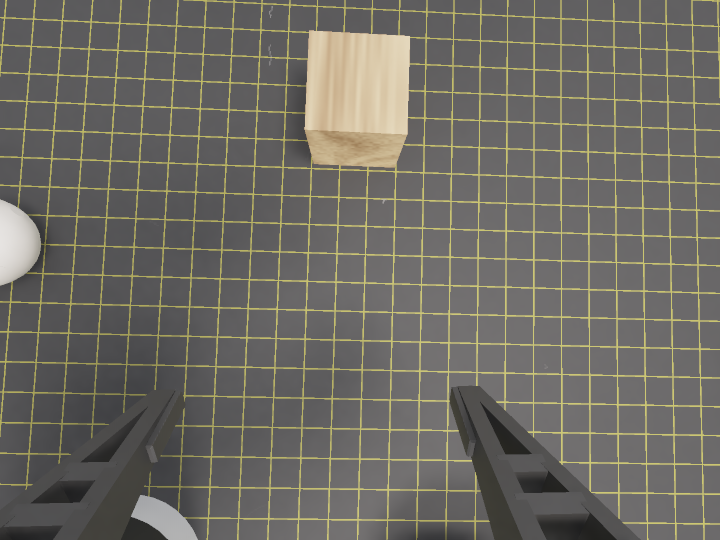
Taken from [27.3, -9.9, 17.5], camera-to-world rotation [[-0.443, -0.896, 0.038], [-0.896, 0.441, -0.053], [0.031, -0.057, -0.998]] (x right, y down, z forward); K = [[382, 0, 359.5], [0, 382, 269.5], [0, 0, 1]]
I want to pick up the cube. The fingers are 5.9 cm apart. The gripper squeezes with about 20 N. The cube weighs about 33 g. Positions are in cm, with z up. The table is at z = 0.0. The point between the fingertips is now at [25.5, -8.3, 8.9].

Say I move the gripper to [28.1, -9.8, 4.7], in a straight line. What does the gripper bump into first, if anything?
Nothing

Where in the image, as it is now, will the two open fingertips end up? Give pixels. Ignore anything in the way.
[245, 270] and [421, 270]

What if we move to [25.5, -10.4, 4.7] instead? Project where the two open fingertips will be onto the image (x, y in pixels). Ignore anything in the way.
[295, 334] and [470, 332]

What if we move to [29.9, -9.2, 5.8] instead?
[191, 224] and [383, 224]

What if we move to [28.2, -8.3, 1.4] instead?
[232, 288] and [373, 287]

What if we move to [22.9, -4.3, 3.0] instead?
[182, 467] and [343, 464]

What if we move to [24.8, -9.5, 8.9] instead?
[247, 401] and [510, 397]

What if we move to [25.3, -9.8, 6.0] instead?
[273, 353] and [469, 351]
